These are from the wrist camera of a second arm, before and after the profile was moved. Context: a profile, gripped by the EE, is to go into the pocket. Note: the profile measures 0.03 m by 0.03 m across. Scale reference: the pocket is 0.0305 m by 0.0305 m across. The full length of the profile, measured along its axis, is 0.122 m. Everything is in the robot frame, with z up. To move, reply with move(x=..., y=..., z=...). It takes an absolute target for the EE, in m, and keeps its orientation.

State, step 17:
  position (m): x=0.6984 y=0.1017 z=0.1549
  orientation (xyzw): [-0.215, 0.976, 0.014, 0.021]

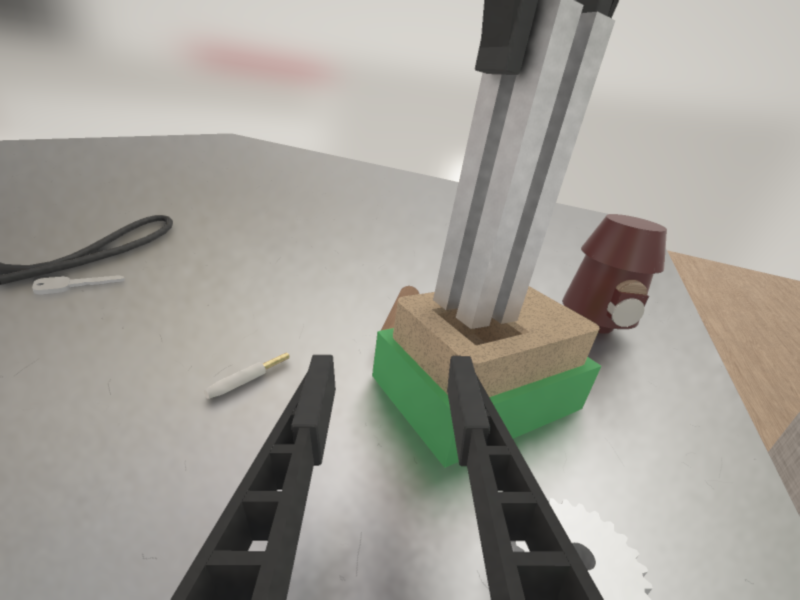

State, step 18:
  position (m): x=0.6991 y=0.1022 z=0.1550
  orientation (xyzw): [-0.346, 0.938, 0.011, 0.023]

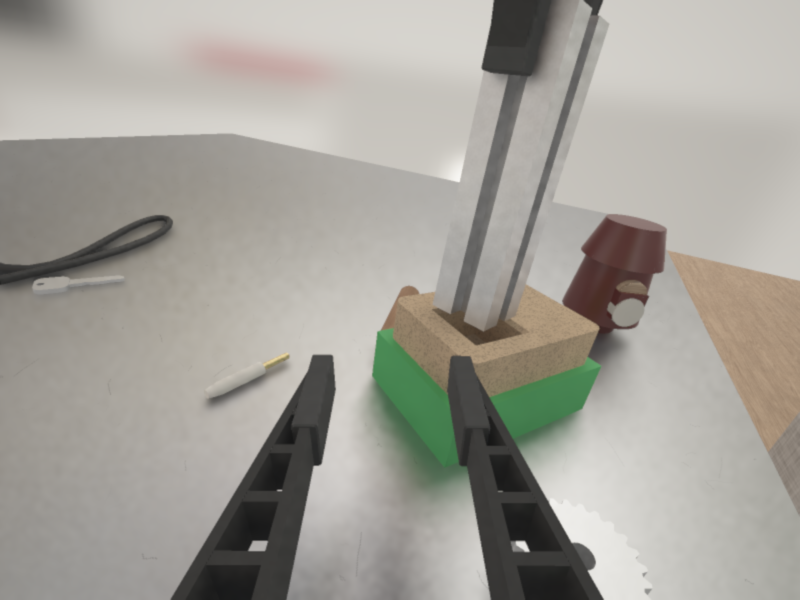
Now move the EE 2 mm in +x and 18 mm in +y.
move(x=0.7011, y=0.1202, z=0.1550)

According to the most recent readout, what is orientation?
[-0.346, 0.938, 0.011, 0.023]

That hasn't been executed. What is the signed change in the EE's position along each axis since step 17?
x=0.0007 y=0.0005 z=0.0001

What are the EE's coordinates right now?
x=0.6991 y=0.1022 z=0.1550
